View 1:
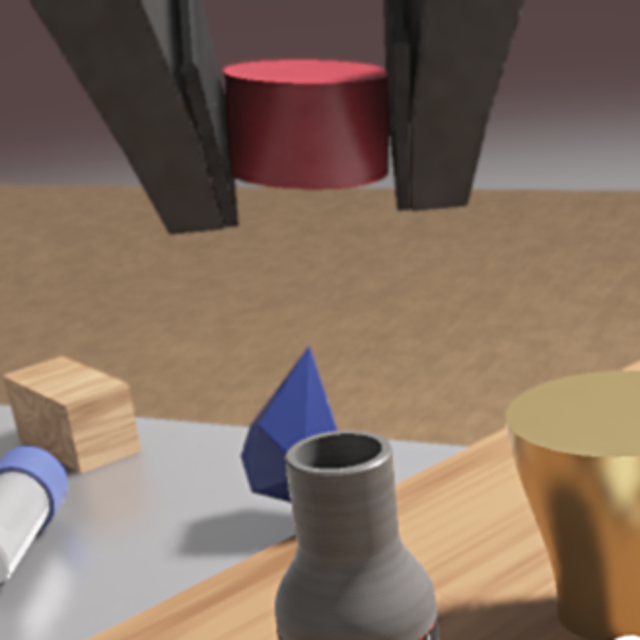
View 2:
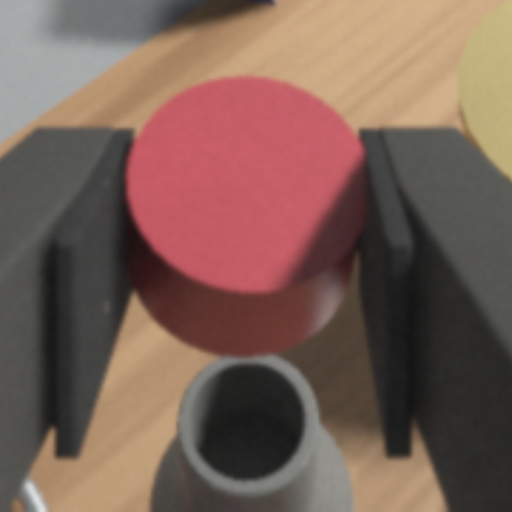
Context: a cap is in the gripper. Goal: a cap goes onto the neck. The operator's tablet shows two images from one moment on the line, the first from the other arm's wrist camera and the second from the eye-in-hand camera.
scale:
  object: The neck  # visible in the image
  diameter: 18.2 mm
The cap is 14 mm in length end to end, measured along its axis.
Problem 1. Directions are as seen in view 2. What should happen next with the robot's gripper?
Swing the cap's upper end 6° left, pivoting on its leading end. Then slide it straight on.
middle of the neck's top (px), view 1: [338, 450]
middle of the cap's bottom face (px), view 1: [308, 173]
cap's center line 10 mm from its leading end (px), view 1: [308, 99]
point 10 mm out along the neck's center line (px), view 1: [332, 393]
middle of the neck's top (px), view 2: [247, 419]
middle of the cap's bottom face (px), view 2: [239, 247]
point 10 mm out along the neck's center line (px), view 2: [246, 386]
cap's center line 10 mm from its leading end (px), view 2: [247, 196]
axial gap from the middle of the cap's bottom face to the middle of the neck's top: 44.0 mm
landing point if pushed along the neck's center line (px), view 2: [247, 419]
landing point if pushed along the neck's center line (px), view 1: [338, 450]
